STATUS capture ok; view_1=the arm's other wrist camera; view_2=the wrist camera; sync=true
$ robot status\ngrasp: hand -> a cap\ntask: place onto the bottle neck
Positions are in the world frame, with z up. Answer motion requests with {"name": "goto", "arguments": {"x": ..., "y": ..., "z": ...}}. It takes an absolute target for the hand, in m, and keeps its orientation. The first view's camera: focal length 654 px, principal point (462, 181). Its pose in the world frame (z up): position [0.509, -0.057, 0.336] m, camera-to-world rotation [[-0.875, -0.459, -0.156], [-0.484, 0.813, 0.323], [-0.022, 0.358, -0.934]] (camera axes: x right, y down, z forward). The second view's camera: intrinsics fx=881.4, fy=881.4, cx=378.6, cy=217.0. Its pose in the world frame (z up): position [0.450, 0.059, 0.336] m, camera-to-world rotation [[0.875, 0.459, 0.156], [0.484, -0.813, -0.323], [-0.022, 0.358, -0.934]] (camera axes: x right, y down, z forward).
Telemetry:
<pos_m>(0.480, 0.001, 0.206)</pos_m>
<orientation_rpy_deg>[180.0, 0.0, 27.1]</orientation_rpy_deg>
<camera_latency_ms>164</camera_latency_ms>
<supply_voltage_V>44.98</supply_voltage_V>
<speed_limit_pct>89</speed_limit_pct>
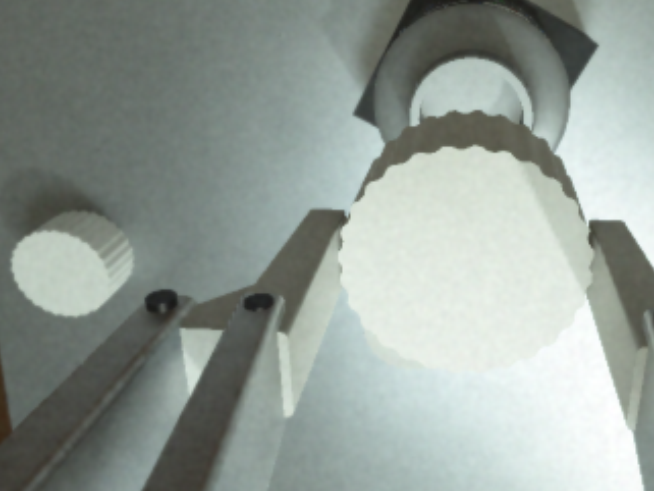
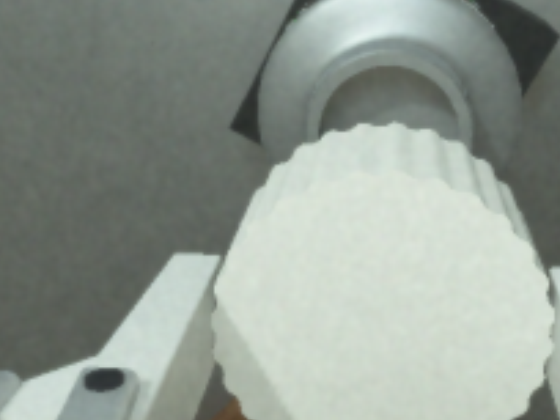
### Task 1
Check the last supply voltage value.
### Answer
44.98 V
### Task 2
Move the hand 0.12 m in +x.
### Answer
{"name": "goto", "arguments": {"x": 0.600, "y": 0.001, "z": 0.206}}
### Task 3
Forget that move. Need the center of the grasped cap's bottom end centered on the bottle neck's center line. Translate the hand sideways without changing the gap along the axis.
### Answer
{"name": "goto", "arguments": {"x": 0.480, "y": 0.001, "z": 0.206}}
